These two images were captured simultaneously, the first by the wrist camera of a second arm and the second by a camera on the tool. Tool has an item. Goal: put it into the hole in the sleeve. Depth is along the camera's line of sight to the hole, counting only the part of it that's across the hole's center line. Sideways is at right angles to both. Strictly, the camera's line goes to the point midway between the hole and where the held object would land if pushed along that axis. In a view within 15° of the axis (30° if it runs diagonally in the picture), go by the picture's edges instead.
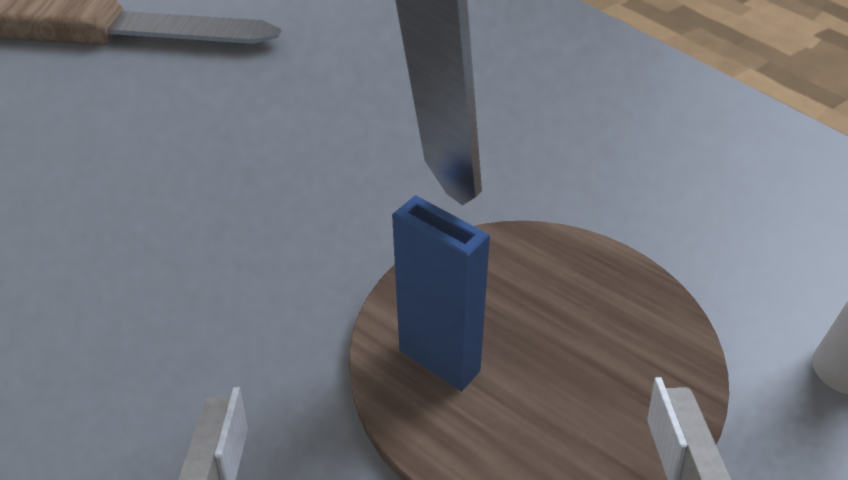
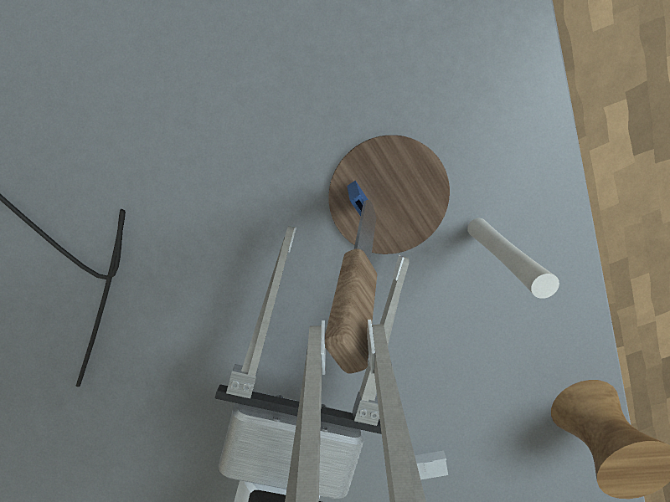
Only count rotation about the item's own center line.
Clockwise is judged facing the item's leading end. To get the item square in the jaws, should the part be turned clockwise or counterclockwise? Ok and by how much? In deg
counterclockwise, 29°
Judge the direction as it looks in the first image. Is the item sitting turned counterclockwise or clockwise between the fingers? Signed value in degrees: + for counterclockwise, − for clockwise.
29
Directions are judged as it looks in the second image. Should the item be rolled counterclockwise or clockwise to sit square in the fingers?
clockwise
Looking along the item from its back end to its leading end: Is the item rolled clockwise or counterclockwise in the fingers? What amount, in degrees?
counterclockwise, 29°
